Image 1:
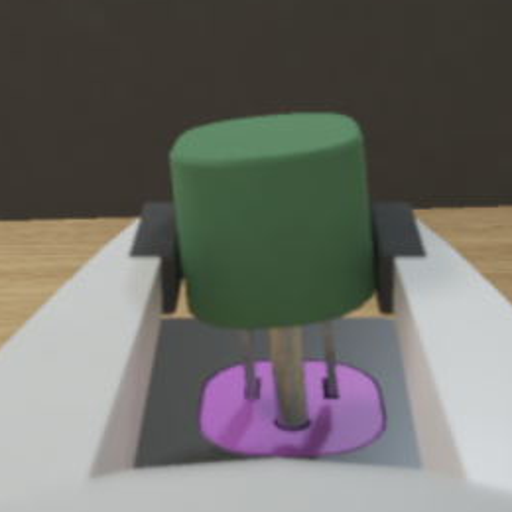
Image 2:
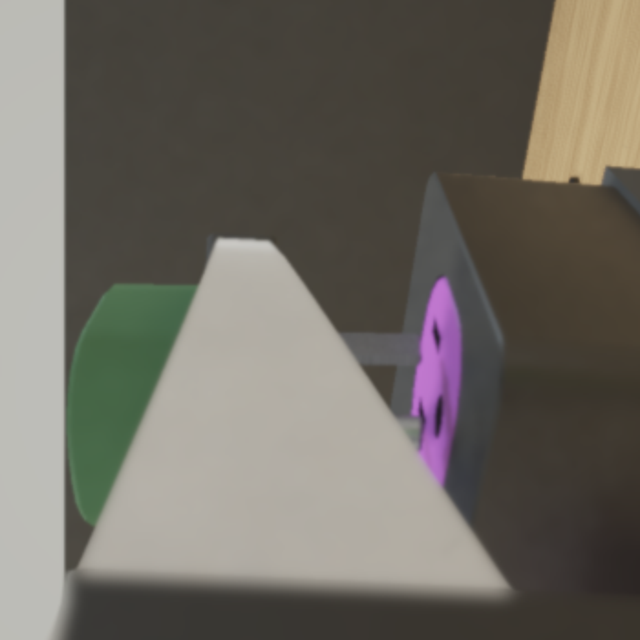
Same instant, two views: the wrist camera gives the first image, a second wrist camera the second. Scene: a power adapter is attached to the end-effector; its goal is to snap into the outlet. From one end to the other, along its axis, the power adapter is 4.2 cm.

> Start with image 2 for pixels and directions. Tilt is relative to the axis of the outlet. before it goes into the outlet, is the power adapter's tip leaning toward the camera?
yes
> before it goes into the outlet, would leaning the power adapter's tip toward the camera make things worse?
yes
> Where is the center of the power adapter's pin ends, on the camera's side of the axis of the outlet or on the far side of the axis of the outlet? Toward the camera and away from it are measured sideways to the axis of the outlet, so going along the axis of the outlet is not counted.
camera's side
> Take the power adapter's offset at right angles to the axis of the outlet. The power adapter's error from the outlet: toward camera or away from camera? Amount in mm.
Toward camera, 4 mm.
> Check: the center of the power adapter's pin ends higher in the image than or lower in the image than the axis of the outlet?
lower
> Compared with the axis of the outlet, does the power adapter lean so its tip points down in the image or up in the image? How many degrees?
3° up
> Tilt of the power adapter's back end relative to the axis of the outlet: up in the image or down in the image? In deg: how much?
3° down
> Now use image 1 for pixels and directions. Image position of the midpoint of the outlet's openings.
[291, 403]
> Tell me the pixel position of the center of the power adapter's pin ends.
[292, 405]
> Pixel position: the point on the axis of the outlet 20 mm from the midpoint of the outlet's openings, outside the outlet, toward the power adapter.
[292, 283]
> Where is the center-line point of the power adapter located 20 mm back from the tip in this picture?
[280, 279]
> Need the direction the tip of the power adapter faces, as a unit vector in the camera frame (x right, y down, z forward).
[0.10, 0.98, 0.15]
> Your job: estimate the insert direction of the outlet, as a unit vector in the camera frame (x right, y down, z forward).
[0.00, 0.98, 0.21]
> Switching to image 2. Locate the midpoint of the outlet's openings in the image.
[433, 394]
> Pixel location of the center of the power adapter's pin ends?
[420, 411]
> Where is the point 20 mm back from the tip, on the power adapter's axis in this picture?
[266, 406]
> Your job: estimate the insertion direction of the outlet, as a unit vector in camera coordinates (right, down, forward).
[1.00, 0.08, -0.04]
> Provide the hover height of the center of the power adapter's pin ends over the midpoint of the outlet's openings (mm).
2
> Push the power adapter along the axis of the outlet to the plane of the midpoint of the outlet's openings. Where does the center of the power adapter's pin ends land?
[437, 412]
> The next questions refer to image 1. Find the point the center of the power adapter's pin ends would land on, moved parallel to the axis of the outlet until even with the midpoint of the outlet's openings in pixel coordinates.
[292, 419]
